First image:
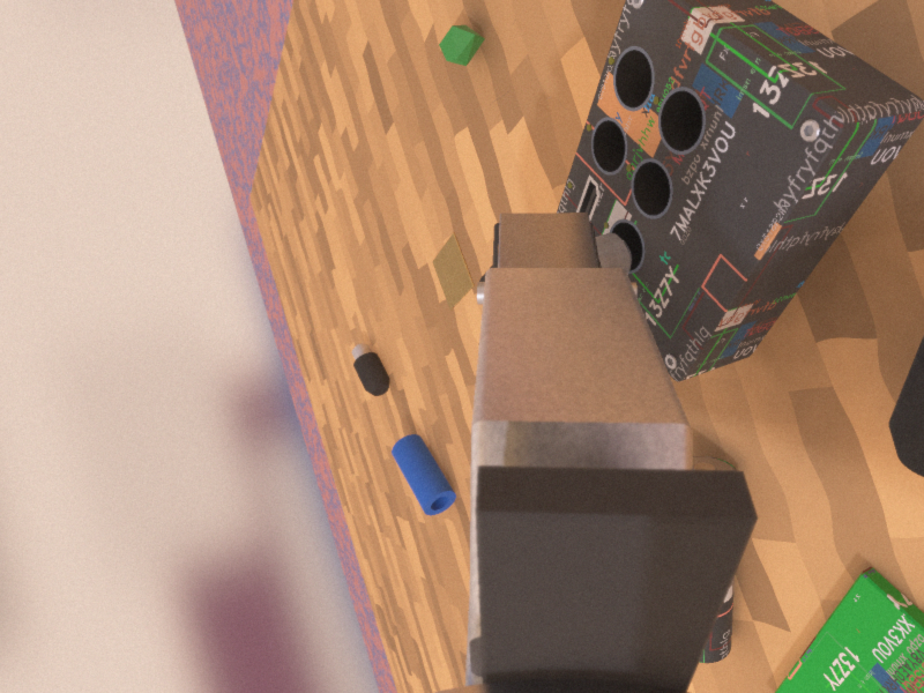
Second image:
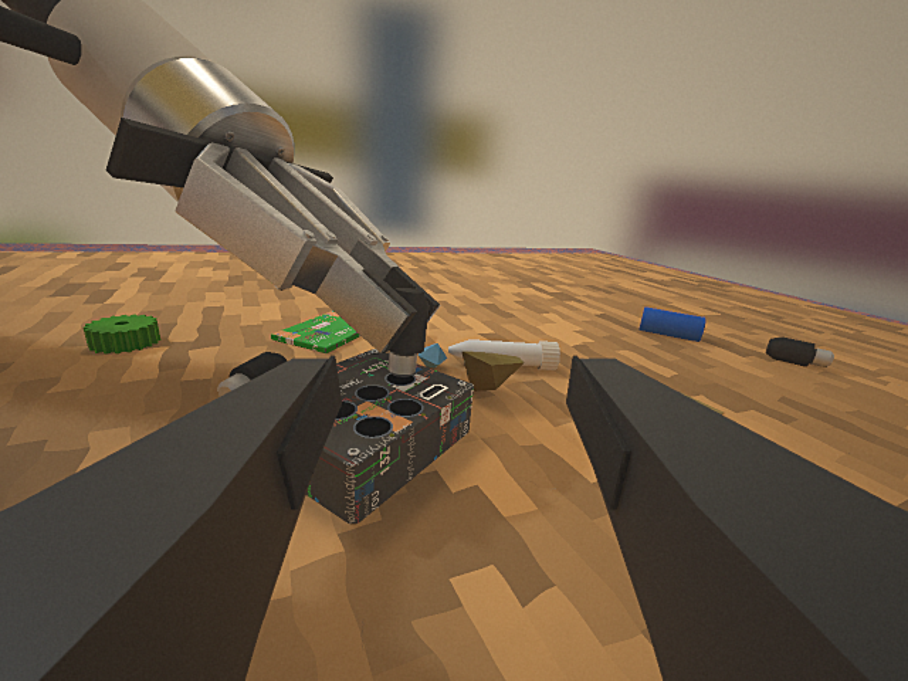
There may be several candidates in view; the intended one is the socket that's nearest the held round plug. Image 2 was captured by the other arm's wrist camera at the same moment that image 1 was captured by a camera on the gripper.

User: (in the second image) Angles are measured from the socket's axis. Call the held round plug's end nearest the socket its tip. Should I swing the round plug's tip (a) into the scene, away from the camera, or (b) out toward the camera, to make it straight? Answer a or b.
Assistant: a
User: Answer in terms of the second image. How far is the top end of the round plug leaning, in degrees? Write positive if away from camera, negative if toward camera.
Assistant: +5°
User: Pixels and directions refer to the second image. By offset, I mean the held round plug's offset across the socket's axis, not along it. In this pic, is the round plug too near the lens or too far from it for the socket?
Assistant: Too far
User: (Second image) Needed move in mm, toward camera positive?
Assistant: 1.9 mm
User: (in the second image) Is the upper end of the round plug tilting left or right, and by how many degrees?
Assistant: Right, 3 degrees
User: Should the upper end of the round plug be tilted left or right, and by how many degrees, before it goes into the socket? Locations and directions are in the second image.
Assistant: Left, 3 degrees
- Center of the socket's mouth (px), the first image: (626, 246)
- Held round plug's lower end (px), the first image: (620, 254)
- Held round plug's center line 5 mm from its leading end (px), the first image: (606, 259)
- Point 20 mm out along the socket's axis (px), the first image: (570, 259)
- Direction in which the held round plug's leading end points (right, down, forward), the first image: [0.89, -0.33, 0.33]
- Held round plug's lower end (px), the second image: (401, 373)
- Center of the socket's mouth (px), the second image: (400, 378)
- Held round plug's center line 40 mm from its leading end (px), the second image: (409, 298)
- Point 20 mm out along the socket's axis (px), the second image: (401, 342)
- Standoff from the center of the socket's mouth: 1.9 mm
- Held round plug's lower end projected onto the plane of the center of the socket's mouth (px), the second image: (401, 376)
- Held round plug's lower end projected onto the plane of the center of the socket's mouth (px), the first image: (625, 253)
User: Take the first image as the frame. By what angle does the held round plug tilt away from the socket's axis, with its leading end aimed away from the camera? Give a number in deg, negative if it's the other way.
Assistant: -4
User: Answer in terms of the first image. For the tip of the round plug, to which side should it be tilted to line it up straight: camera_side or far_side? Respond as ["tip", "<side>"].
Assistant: ["tip", "far_side"]
